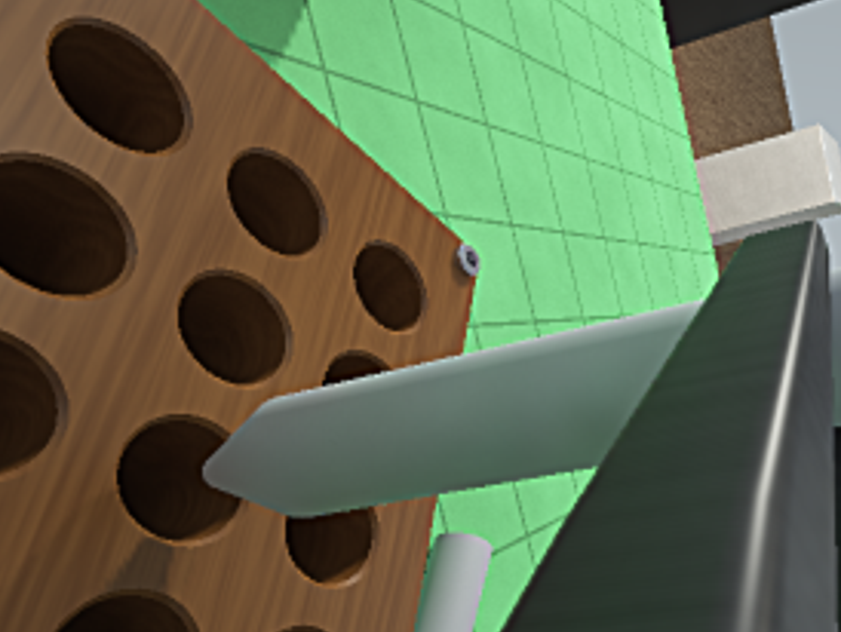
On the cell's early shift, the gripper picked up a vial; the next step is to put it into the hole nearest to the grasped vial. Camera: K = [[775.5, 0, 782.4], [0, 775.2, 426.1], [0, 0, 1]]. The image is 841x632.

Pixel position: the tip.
[217, 472]
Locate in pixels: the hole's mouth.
[189, 479]
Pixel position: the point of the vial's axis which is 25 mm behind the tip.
[364, 443]
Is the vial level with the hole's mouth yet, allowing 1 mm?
no
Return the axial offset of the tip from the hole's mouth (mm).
5.2
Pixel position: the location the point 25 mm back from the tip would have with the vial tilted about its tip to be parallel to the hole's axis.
[364, 442]
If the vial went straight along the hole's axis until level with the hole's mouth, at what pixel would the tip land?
[188, 478]
